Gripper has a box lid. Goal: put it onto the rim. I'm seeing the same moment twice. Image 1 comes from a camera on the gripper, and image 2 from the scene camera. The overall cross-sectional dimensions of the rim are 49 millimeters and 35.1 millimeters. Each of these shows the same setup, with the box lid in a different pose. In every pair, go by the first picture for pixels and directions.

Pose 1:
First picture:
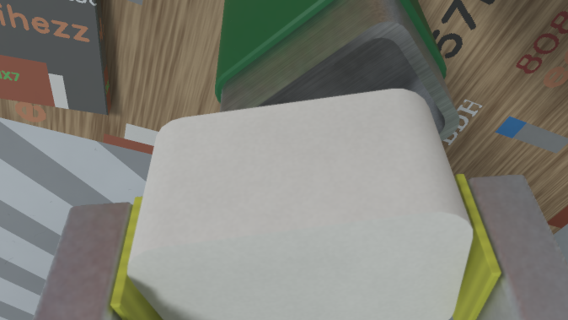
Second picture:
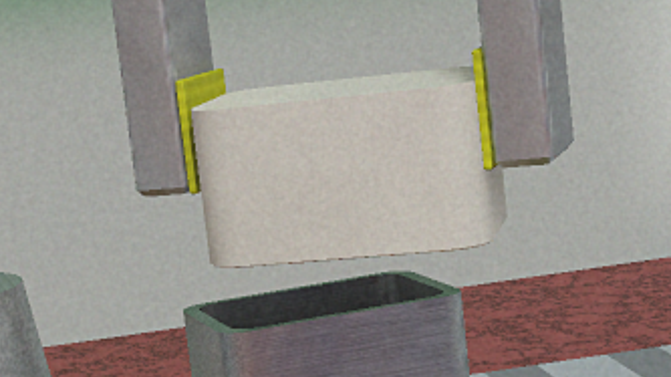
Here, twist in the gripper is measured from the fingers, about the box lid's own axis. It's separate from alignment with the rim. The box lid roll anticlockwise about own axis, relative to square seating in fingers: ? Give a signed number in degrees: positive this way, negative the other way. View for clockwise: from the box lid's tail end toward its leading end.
+5
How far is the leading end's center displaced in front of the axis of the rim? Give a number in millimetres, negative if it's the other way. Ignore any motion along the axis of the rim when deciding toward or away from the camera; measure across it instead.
-1.9
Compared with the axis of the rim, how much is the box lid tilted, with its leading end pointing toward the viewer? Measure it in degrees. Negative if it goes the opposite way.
0
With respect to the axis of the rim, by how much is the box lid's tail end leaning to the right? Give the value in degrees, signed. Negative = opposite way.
0
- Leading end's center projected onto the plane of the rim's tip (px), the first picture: [299, 145]
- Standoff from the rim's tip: 10.9 mm

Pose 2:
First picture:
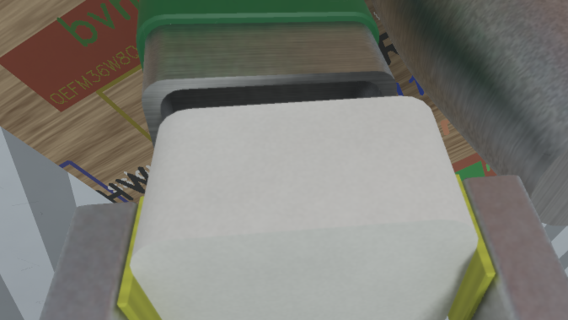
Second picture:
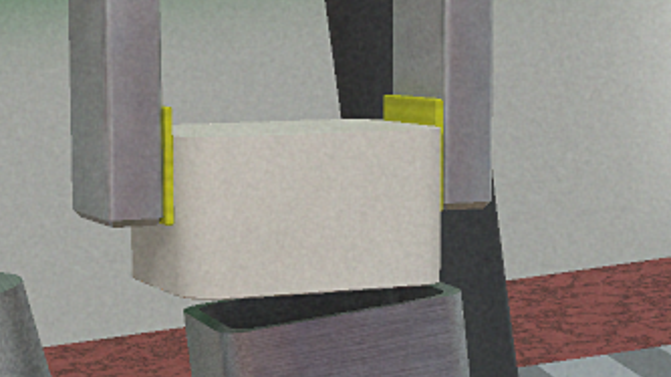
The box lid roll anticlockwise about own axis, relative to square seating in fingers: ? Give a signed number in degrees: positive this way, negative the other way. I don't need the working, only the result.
0
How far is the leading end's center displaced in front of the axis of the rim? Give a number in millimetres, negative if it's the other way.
-6.3
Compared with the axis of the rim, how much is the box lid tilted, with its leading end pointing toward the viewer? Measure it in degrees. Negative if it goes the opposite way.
-1
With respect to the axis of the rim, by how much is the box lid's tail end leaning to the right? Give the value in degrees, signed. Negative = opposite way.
-7
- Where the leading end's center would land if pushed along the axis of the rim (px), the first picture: [298, 164]
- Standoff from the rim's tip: 4.3 mm

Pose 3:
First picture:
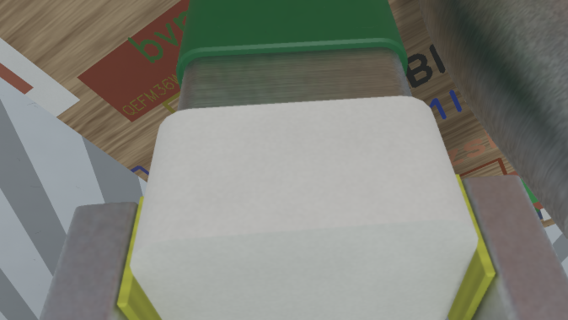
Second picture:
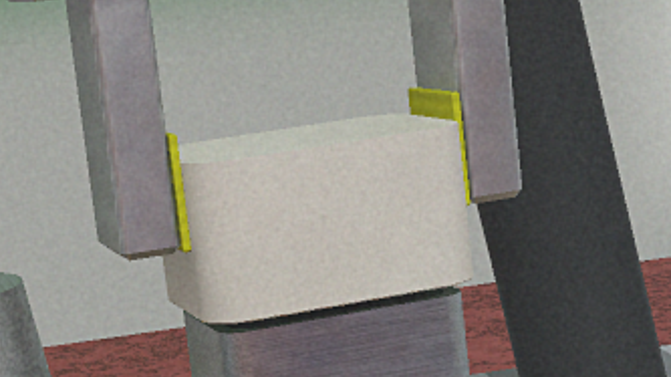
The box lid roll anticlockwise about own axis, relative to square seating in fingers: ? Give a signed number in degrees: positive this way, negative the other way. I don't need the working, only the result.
0
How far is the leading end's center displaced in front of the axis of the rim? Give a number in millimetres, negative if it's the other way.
0.0
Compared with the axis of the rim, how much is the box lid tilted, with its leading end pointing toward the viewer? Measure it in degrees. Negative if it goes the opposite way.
0
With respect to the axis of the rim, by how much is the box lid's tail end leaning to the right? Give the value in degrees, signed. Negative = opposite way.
0
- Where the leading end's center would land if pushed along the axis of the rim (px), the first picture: [301, 170]
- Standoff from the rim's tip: 2.3 mm

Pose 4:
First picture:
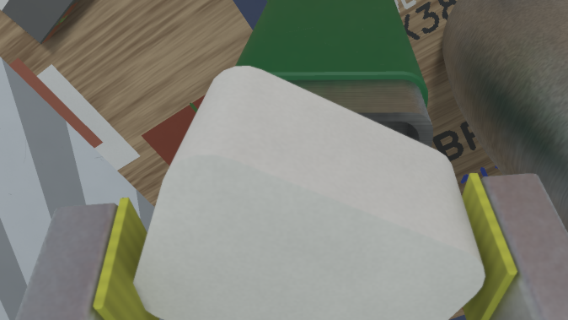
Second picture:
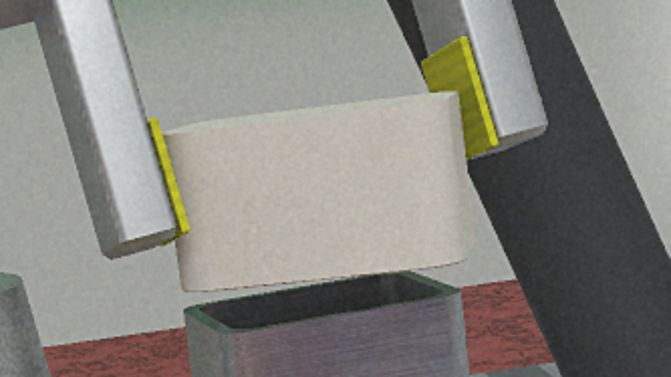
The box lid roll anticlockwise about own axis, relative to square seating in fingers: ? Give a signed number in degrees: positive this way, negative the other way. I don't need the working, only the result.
-27
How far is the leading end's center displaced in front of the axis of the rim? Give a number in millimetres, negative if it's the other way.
+3.2
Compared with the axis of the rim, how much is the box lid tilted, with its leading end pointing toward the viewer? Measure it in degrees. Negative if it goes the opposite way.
+3
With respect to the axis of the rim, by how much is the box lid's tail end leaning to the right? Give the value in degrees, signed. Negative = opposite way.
0
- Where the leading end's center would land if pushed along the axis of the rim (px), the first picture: [313, 169]
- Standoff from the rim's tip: 7.1 mm

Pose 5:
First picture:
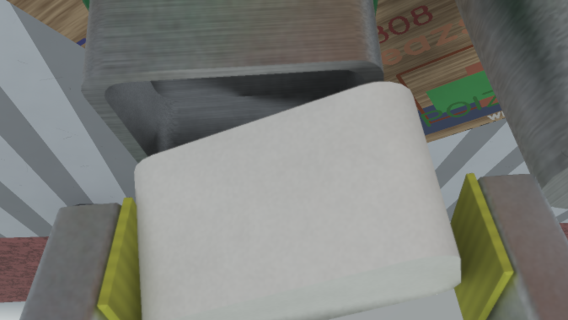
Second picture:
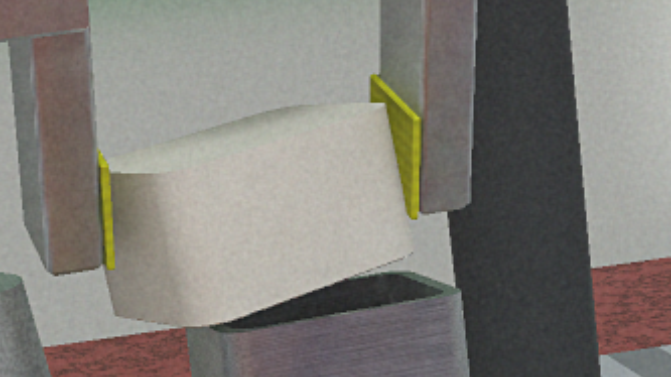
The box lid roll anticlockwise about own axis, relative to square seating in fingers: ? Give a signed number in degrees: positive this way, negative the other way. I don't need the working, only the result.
+17
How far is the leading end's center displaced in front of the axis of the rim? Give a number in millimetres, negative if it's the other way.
-10.3
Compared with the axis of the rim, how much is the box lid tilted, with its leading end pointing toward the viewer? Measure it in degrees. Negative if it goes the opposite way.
-1
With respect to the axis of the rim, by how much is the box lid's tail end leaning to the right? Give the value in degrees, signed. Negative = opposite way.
+6
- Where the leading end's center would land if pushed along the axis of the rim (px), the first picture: [291, 152]
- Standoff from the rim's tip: 3.4 mm

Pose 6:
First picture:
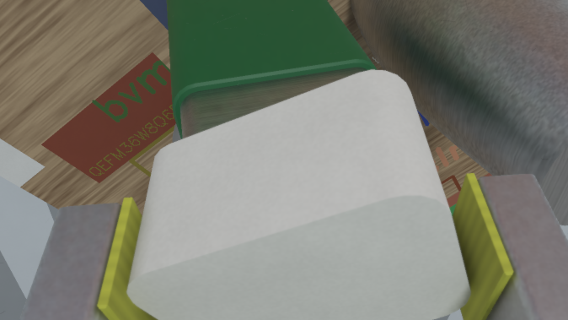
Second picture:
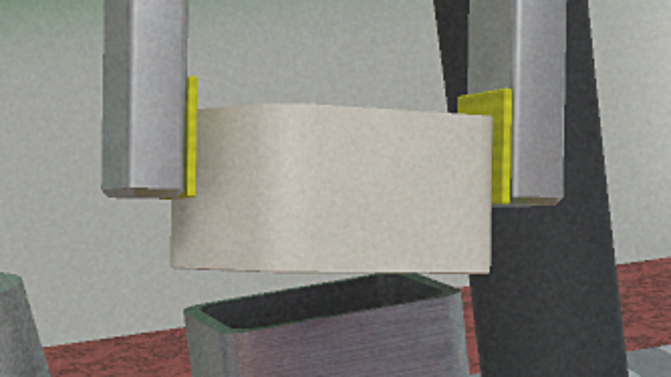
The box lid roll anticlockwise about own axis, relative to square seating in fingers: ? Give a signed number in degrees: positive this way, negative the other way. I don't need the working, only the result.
+20
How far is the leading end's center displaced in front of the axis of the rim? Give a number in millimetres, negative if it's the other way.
+7.1
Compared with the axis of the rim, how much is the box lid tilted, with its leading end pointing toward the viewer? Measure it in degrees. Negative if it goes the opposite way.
+4
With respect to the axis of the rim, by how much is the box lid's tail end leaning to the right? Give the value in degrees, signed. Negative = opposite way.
-11
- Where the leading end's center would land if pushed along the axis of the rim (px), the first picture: [295, 160]
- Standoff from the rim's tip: 6.7 mm
